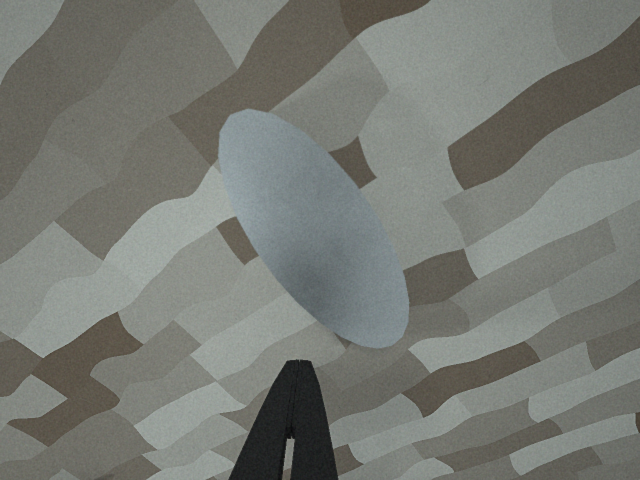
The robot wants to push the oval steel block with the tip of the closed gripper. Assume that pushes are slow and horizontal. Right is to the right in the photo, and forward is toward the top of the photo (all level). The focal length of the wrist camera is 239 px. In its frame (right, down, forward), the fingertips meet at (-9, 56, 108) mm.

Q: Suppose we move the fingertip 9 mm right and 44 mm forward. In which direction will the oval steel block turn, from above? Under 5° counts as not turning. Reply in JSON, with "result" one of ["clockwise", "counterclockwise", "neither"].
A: {"result": "counterclockwise"}
